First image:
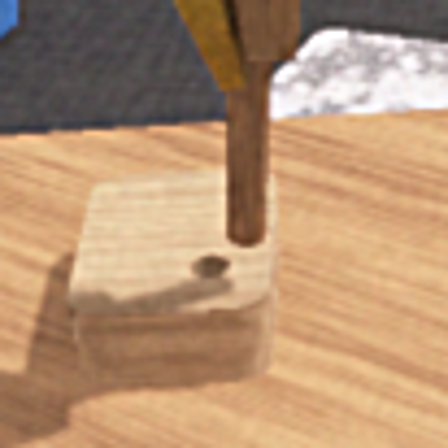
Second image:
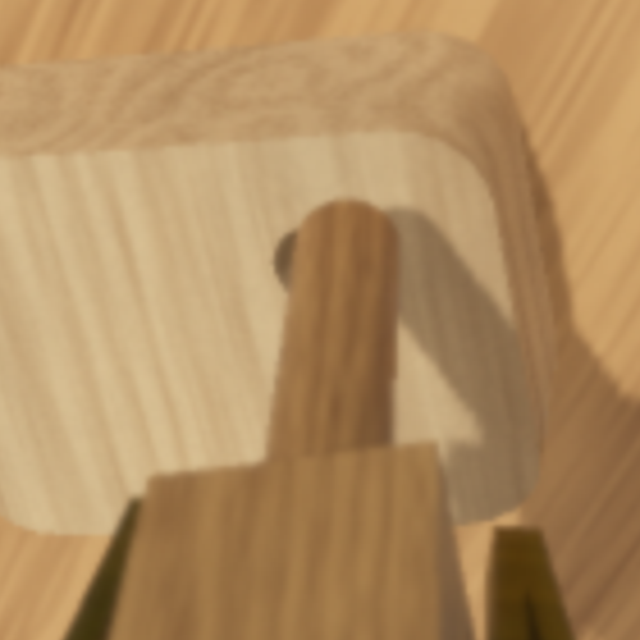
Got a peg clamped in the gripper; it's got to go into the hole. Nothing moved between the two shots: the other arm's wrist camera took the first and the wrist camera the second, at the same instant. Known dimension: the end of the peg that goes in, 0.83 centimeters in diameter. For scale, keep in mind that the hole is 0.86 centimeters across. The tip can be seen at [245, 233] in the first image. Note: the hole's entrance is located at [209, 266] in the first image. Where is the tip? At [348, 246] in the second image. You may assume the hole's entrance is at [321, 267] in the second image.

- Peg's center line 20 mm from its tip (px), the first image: [247, 150]
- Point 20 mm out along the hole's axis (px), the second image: [276, 406]
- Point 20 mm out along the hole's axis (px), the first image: [200, 180]
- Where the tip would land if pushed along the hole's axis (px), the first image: [250, 280]
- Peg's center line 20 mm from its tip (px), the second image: [336, 370]
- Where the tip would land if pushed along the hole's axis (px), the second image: [370, 175]
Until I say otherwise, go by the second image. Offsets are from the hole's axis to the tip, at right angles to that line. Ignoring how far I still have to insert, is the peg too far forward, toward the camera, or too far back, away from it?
It's too far forward.
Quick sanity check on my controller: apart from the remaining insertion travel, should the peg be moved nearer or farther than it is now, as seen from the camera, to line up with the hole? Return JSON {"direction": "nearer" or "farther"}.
{"direction": "farther"}
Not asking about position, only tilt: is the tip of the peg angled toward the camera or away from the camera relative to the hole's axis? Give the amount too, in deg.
Away, 9 deg
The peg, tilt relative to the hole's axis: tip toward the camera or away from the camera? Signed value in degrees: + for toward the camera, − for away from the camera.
-9
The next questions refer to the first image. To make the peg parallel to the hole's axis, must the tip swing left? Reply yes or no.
No
